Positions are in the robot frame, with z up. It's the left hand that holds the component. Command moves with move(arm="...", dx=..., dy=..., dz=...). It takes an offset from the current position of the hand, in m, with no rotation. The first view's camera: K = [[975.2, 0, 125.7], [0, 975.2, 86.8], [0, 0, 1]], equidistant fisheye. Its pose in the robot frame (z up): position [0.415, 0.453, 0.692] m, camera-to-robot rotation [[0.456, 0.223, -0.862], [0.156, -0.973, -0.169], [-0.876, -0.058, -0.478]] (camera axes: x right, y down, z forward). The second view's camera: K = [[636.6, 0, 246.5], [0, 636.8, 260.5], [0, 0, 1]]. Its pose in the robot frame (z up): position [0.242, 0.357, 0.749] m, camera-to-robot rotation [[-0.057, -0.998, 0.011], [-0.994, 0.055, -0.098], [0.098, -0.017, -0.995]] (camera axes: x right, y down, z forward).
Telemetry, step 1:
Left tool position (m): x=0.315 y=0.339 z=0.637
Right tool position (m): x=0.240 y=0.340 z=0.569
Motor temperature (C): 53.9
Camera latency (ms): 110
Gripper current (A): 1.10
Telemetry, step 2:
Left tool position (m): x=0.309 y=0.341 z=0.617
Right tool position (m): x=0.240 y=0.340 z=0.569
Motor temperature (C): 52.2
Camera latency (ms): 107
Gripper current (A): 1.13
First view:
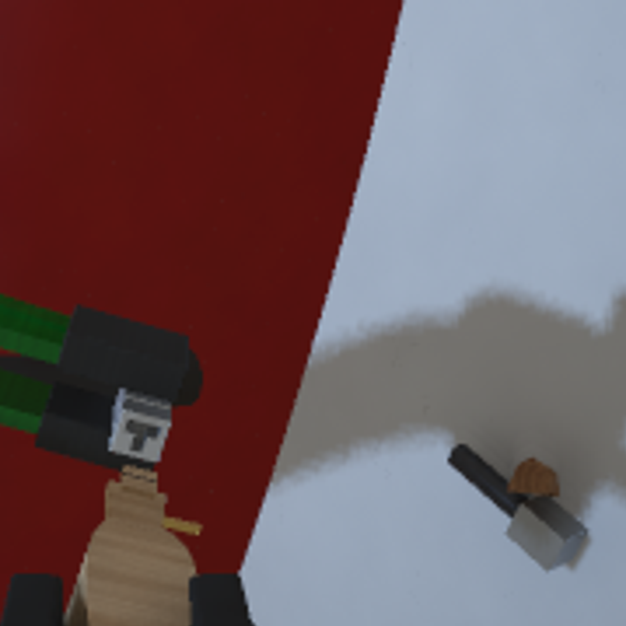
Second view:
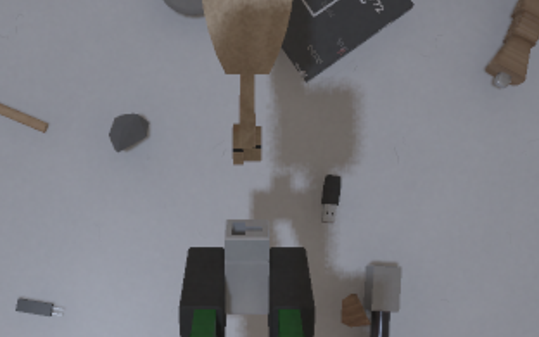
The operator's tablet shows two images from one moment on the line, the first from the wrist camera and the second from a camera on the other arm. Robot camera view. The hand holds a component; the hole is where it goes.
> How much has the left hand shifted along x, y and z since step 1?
x=-0.006 y=0.002 z=-0.020
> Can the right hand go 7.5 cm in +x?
move(arm="right", dx=0.075, dy=0.000, dz=0.000)
